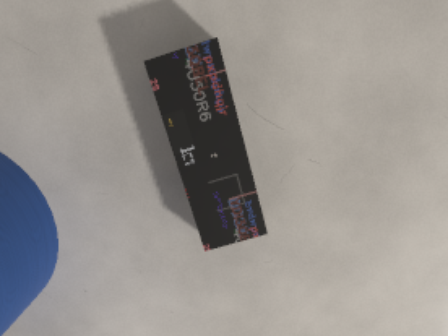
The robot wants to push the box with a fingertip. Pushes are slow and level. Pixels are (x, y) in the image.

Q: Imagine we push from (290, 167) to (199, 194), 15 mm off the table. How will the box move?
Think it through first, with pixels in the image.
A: In the image, it goes mostly left.
The center of mass is at (211, 150).
The push's line passes below the center of mass.
Pushing left, below the center of mass, turns it clockwise.
Answer: It slides, and turns clockwise by about 40° (seen from above).
